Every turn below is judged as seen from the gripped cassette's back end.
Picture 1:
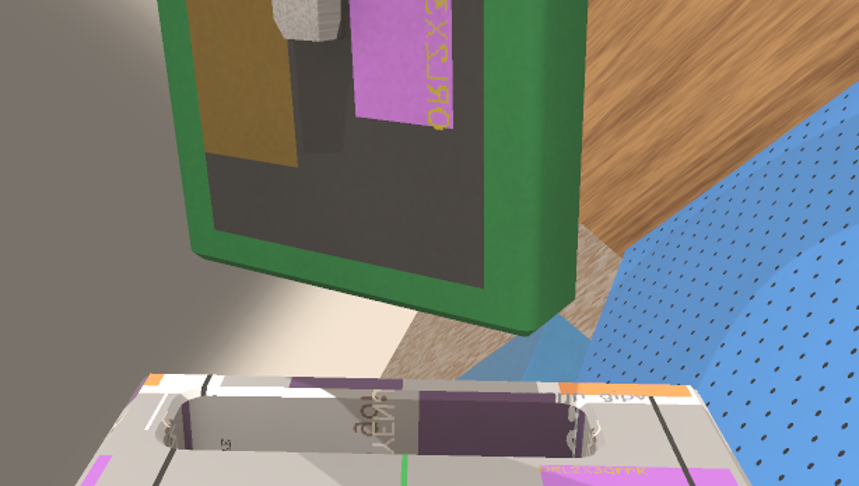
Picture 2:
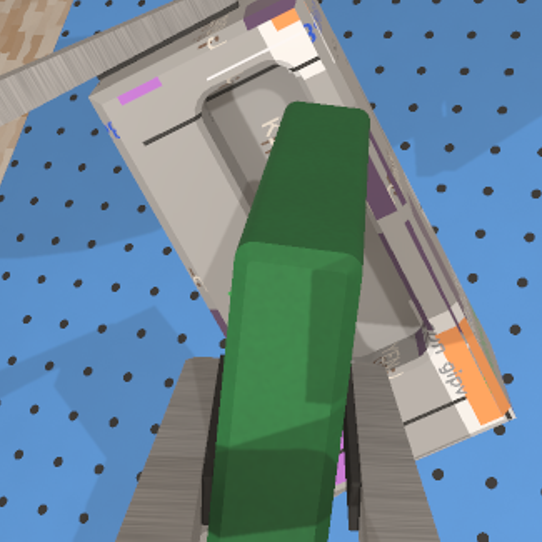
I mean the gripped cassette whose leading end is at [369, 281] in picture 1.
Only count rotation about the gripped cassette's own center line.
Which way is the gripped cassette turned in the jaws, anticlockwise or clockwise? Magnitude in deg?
4° clockwise

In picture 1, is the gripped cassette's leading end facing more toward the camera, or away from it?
away
